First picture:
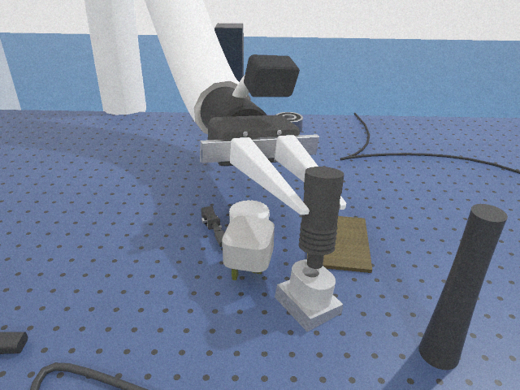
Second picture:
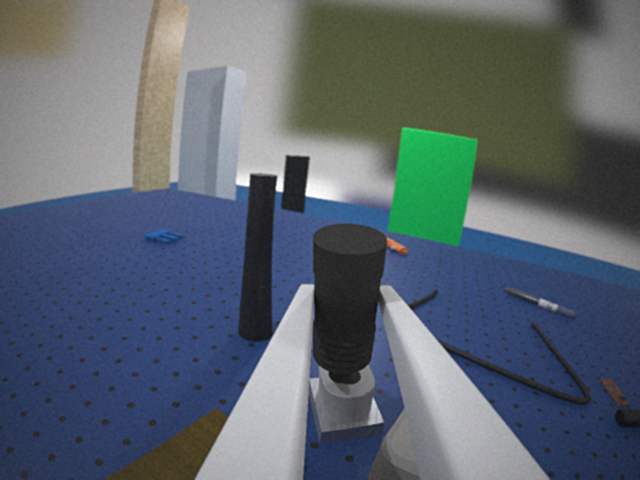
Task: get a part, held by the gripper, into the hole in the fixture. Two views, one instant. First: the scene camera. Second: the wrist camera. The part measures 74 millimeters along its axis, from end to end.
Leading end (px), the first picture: [314, 265]
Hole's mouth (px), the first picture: [310, 271]
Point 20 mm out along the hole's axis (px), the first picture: [314, 250]
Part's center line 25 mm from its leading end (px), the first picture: [317, 235]
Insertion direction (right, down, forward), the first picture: [-0.10, 0.88, 0.47]
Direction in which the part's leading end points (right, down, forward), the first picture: [-0.05, 0.93, 0.35]
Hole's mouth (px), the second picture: [348, 376]
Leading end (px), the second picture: [340, 374]
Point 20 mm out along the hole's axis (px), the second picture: [351, 345]
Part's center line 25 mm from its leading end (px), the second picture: [343, 338]
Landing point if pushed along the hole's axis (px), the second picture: [340, 379]
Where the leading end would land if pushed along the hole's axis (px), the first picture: [314, 268]
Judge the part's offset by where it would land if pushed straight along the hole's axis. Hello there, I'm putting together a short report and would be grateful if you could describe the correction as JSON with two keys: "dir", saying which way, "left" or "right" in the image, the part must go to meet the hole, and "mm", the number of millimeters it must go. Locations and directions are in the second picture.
{"dir": "right", "mm": 4.1}
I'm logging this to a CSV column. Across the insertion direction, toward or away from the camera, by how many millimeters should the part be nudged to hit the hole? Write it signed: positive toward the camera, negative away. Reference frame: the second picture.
-3.2
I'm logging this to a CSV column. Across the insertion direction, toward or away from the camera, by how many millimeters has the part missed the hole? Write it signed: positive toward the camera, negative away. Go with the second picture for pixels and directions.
3.2
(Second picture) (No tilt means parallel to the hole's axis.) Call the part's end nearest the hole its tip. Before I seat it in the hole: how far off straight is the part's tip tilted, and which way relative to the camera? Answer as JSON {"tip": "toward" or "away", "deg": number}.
{"tip": "away", "deg": 8}
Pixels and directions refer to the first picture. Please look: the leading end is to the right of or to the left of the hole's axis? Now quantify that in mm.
2.0 mm right
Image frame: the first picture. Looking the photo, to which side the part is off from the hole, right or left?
Right
